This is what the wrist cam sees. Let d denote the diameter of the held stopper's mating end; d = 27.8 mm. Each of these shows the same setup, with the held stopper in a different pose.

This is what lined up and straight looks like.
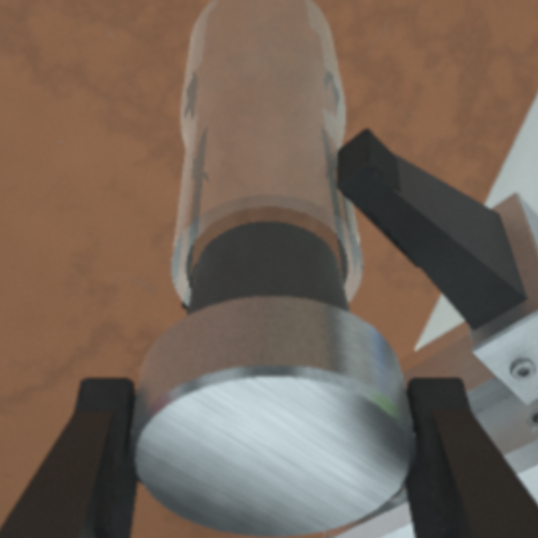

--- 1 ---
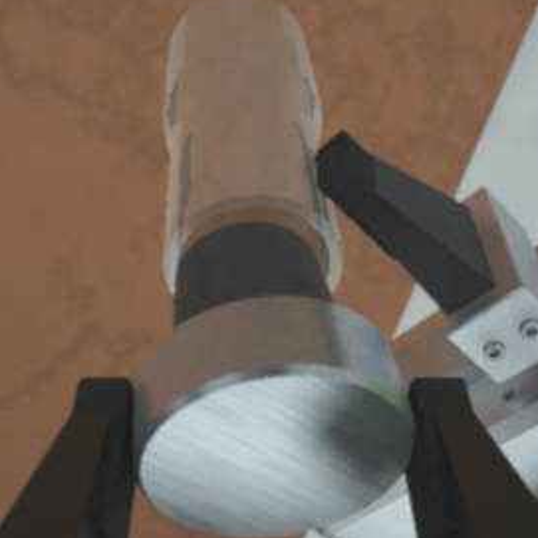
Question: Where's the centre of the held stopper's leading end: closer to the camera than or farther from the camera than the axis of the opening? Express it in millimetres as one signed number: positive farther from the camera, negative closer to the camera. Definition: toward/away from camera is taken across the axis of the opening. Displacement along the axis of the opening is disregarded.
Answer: -4.9
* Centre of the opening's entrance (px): (253, 267)
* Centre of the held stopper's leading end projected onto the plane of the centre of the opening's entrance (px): (245, 248)

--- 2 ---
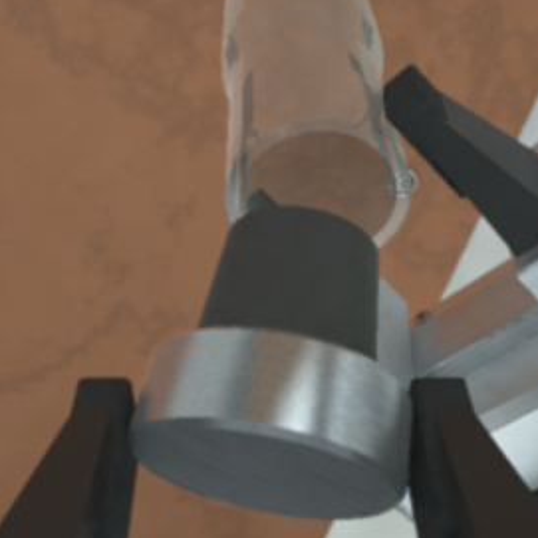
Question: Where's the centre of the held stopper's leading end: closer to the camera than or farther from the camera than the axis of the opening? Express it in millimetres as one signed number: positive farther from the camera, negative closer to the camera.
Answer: -1.1
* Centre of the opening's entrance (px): (317, 199)
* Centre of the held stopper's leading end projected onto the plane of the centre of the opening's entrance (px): (297, 196)

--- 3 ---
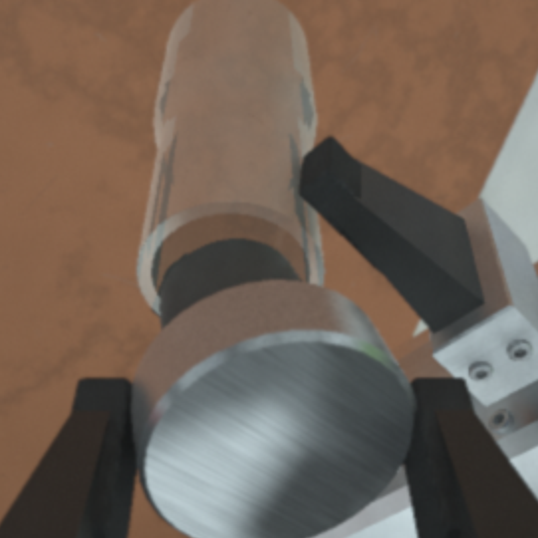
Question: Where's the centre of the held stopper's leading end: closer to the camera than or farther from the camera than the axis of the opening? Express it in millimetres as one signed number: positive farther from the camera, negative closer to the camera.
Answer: 2.3
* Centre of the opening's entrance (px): (230, 276)
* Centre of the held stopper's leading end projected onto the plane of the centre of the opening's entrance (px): (230, 286)

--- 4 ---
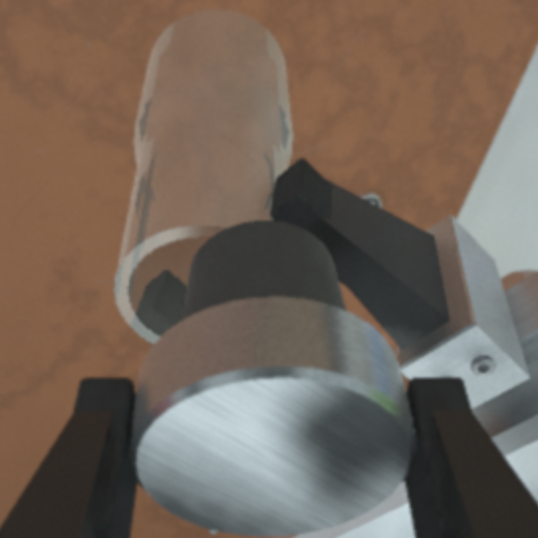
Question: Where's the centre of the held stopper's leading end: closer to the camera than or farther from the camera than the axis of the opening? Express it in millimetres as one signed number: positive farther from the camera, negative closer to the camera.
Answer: -8.9
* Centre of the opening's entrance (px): (205, 296)
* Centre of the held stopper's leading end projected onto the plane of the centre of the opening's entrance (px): (261, 261)

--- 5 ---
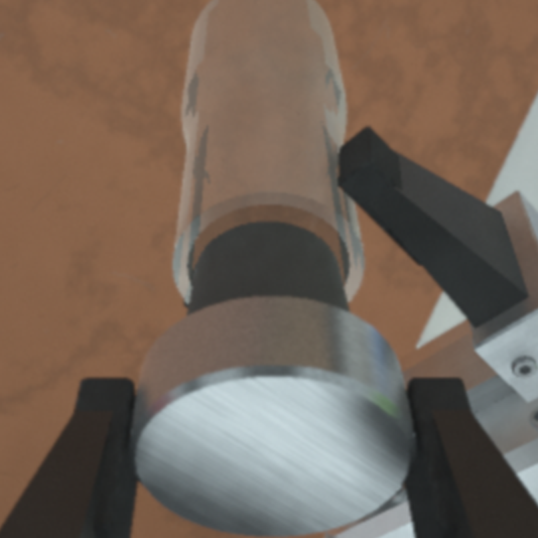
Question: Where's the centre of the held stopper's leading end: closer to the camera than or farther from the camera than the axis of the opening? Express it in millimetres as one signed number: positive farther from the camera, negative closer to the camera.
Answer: 0.4
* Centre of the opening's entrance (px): (268, 269)
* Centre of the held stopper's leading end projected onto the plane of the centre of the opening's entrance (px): (266, 271)

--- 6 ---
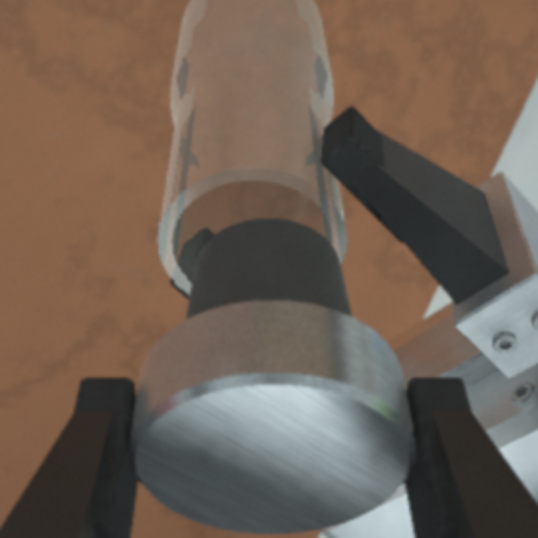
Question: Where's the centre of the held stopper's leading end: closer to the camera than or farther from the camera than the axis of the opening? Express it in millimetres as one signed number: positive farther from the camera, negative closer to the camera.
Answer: 1.4
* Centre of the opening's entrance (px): (252, 246)
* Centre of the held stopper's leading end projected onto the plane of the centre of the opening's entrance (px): (266, 252)

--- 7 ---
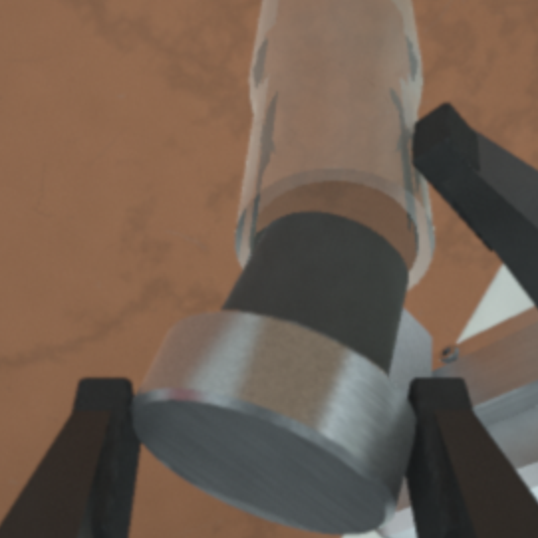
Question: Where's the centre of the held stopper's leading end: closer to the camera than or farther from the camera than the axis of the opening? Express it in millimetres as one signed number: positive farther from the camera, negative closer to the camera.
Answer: 0.0
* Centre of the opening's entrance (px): (332, 247)
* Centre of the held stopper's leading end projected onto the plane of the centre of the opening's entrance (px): (333, 247)
